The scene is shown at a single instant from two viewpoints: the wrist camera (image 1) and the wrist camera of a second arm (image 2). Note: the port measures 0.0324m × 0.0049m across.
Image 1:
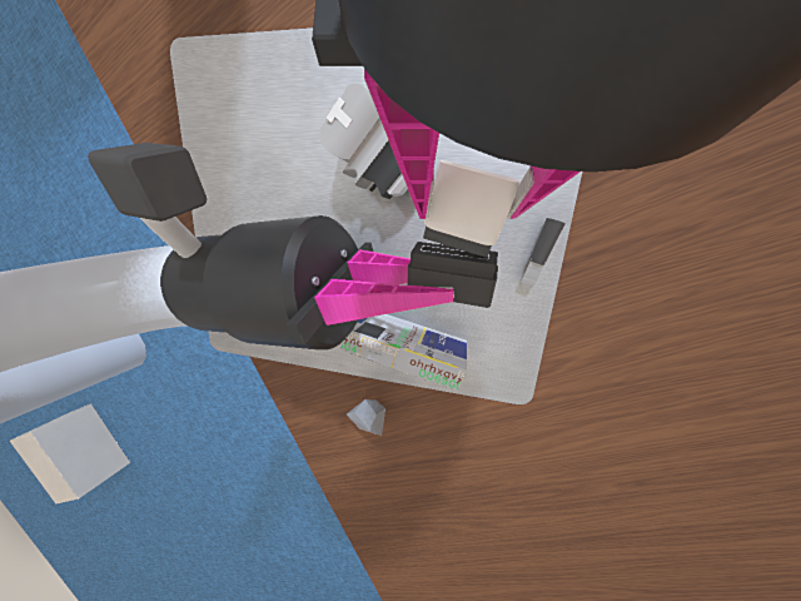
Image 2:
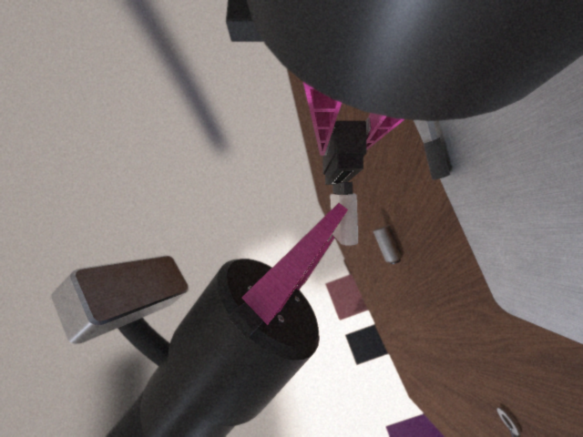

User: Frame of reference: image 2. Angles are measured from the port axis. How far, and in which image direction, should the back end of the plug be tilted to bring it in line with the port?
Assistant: 2° to the left
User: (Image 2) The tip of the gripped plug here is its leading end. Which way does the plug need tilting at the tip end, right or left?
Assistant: Right
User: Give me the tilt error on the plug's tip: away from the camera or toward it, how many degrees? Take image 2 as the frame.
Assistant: Toward the camera, 11°
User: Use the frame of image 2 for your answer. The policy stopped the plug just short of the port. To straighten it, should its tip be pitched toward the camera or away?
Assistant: Its tip should be pitched away from the camera.
